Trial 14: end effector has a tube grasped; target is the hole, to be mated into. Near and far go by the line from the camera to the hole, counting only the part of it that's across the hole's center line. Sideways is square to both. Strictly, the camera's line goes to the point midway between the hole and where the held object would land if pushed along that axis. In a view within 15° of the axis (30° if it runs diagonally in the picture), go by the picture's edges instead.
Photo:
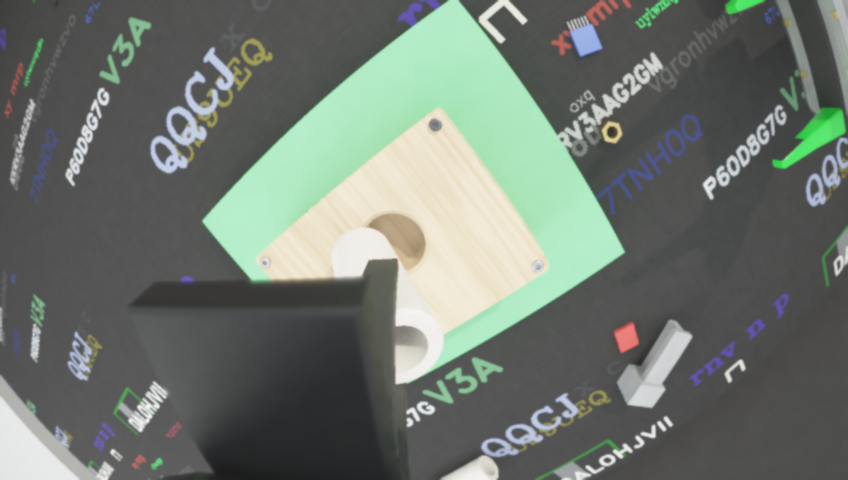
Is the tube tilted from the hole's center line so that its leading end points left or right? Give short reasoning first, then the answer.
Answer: Leading end at (361, 256)
50 mm back along its center line: (382, 309)
If it were straight, that would be at (334, 312)
The difference has a component of 43.7 px right
At about 2.78 px/mm, that's 43.7 / 2.78 = 15.7 mm
Its rear end leans asin(15.7 / 50) = 18° that way, so its leading end points left
So: left

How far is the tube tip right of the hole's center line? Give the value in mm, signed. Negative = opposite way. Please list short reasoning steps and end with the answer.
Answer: Leading end at (361, 256), hole at (393, 245)
Gap along the axis ≈ 14.3 mm
Pushed straight in, it lands at (367, 245)
Its miss has a component of 23.5 px left
Scale that way ≈ 1.98 px/mm
Offset = 23.5 / 1.98 = 11.9 mm
So: -11.9

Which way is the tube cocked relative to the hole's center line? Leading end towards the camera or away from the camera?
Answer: away

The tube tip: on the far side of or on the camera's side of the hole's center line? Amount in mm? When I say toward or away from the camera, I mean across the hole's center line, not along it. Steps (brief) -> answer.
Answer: Leading end at (361, 256), hole at (393, 245)
Gap along the axis ≈ 14.3 mm
Pushed straight in, it lands at (367, 245)
Its miss has a component of 9.9 px away from the camera
Scale that way ≈ 1.81 px/mm
Offset = 9.9 / 1.81 = 5.5 mm
So: 5.5 mm to the far side

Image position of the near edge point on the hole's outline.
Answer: (405, 217)

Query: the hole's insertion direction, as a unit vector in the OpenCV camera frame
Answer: [0.06, -0.36, 0.93]

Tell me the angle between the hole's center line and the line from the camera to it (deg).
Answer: 24

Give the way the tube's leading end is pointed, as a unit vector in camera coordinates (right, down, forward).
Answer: [-0.29, -0.34, 0.89]
